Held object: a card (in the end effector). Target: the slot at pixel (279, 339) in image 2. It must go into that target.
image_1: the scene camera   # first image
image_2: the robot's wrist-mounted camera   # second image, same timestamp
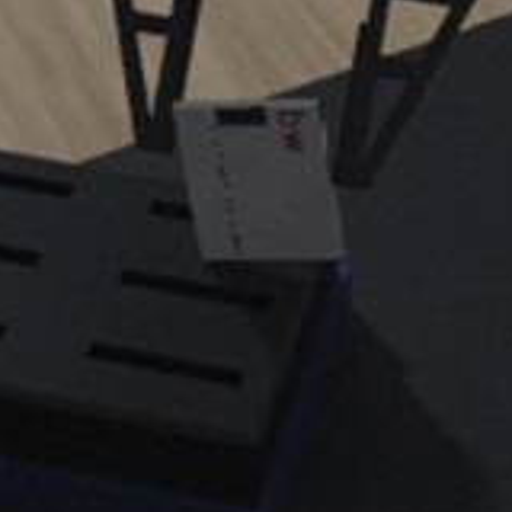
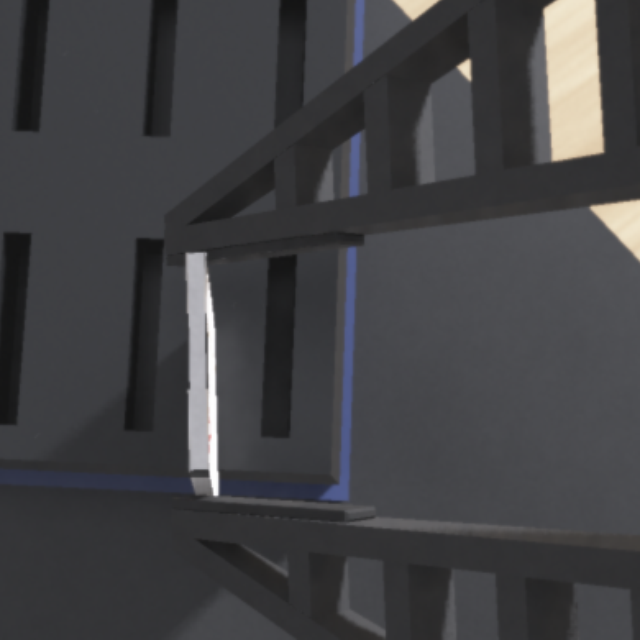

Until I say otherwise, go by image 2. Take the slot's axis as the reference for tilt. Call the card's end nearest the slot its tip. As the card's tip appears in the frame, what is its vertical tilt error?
Tip tilted down
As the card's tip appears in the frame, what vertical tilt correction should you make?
Tip tilted up
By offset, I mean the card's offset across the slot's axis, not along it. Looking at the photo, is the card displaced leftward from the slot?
Yes
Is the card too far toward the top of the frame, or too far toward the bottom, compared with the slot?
Too far toward the bottom
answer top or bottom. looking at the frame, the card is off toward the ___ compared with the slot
bottom
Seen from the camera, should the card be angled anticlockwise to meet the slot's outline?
No
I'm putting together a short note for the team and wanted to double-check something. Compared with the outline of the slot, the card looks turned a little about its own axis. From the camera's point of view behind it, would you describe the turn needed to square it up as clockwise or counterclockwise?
Clockwise
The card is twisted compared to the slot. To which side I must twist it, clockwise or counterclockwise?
Clockwise
